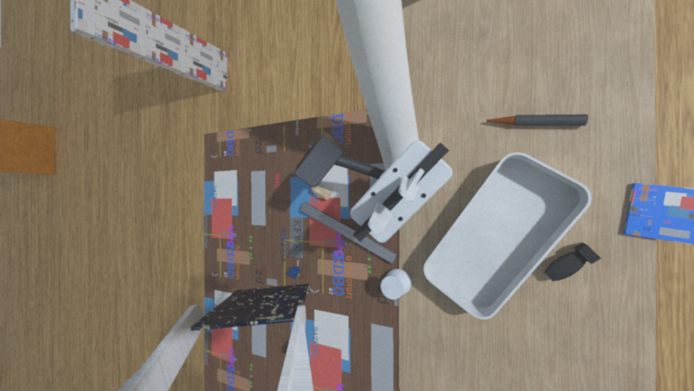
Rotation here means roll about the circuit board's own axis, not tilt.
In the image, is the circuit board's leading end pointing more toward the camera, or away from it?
away
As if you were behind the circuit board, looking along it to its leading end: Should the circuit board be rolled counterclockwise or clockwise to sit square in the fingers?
clockwise
